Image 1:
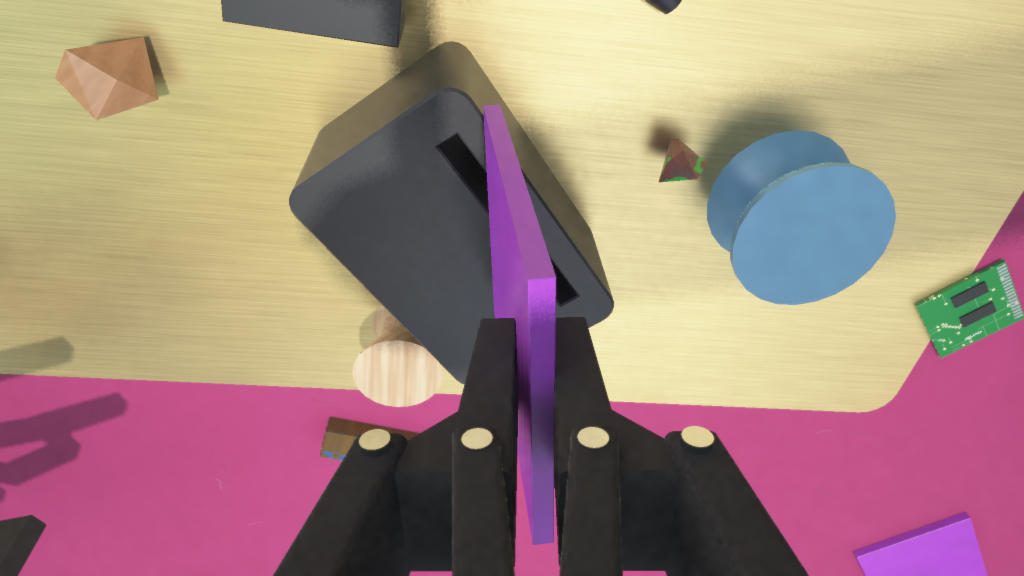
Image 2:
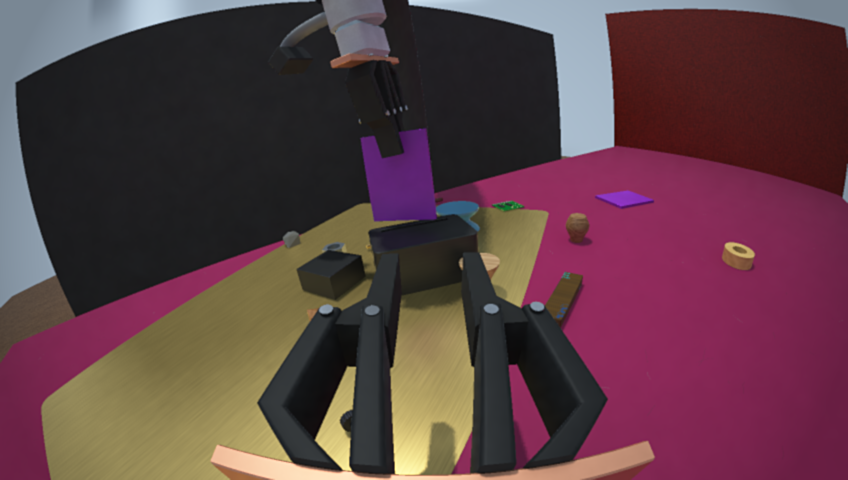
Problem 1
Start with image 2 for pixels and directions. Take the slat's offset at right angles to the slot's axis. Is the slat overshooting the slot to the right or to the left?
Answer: left
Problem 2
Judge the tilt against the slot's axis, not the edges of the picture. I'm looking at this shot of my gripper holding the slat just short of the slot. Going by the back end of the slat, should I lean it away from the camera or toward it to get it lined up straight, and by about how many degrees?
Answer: Toward the camera, 4°
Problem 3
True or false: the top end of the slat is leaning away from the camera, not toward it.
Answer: True
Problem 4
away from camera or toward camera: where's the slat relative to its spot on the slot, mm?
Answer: toward camera, 1.8 mm
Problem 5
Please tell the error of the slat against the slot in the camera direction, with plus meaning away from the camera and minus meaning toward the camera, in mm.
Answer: -1.8 mm
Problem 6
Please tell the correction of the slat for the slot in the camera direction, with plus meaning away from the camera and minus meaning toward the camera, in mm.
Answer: +1.8 mm
